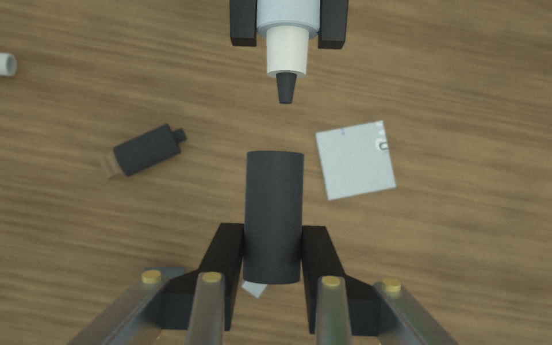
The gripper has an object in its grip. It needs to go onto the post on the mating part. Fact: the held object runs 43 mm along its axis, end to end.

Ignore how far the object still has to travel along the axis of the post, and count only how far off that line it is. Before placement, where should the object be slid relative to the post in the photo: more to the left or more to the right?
It should be slid more to the right.
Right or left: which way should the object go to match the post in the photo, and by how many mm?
Right, 2.9 mm
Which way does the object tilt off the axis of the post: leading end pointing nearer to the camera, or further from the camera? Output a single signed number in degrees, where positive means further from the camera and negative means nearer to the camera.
0
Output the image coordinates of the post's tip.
(285, 102)
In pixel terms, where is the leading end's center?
(275, 153)
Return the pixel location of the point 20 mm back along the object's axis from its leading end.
(273, 211)
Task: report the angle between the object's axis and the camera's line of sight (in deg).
86°
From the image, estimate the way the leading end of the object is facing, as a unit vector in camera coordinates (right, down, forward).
[0.03, -1.00, 0.04]
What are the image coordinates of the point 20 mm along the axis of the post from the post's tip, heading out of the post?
(283, 160)
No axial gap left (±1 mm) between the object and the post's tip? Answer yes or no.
No
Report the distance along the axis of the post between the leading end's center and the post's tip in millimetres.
17.7 mm
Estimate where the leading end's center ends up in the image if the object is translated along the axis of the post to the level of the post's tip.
(277, 101)
